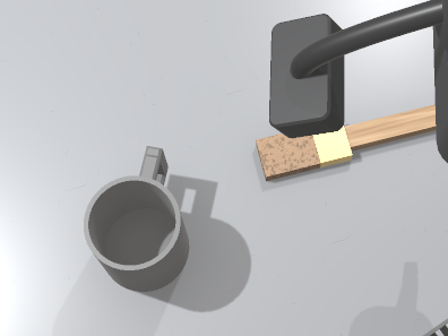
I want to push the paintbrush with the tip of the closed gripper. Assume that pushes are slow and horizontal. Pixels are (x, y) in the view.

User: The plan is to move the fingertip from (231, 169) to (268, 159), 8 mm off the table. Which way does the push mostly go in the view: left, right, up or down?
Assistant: right

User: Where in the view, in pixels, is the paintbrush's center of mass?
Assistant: (342, 140)

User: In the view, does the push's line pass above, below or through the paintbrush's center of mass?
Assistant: Through it

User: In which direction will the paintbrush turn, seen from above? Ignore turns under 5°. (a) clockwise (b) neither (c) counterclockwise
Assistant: b
